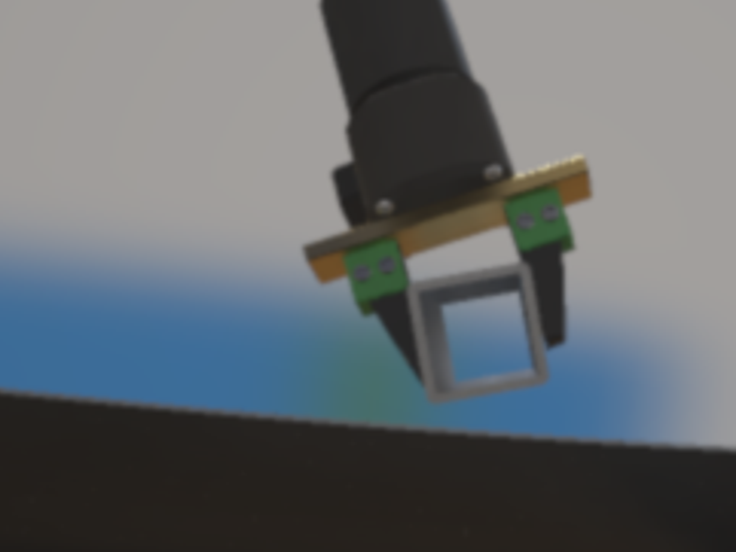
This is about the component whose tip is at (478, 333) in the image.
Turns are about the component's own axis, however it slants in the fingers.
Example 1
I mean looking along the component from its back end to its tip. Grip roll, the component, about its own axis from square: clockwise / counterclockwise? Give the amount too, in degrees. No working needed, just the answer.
8 degrees counterclockwise
